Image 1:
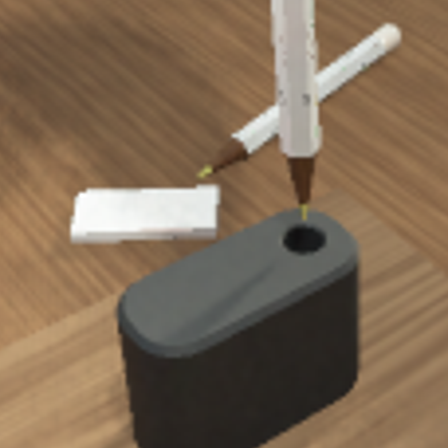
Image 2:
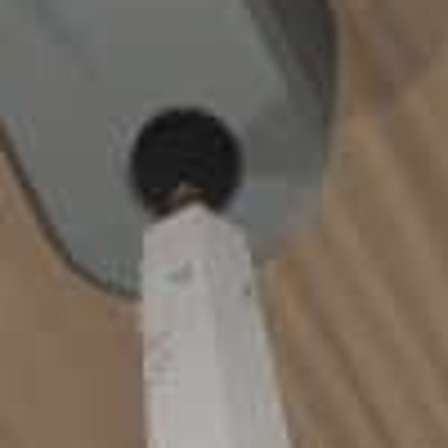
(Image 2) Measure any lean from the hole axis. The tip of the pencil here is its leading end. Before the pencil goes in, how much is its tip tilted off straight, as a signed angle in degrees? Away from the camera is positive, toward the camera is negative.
+3°
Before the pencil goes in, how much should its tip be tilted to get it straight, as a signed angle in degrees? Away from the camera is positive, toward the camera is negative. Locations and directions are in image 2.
-3°
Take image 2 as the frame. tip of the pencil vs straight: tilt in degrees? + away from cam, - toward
+3°
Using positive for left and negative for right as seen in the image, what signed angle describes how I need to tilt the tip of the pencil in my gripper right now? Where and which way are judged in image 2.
-7°
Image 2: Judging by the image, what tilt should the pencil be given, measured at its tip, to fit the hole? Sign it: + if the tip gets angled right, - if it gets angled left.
7°
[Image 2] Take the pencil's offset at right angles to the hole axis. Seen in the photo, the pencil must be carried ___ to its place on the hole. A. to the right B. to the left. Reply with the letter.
B
